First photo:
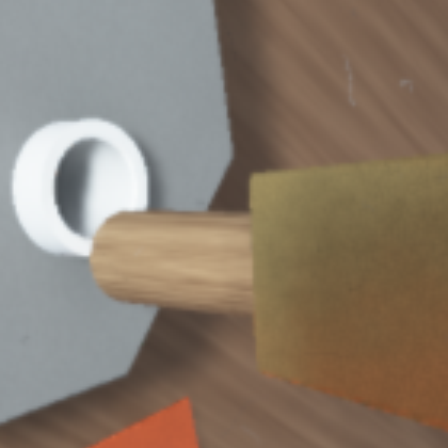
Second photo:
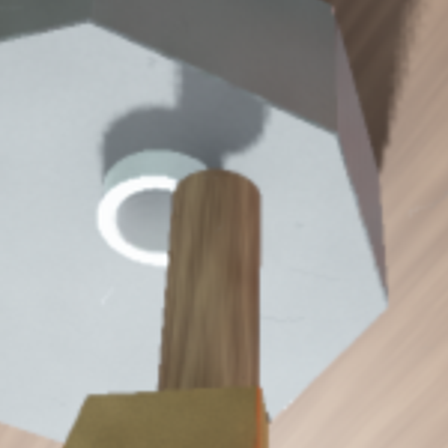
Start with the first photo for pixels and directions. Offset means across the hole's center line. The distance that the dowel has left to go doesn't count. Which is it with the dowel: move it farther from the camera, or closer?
Move it closer to the camera, 4 mm.
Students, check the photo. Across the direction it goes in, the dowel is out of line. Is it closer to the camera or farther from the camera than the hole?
Farther
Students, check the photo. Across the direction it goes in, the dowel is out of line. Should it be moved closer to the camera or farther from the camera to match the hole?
Closer
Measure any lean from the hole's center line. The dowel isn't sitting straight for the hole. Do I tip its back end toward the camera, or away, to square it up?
Away
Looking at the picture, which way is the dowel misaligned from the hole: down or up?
Down
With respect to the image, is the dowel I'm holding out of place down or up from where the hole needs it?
down
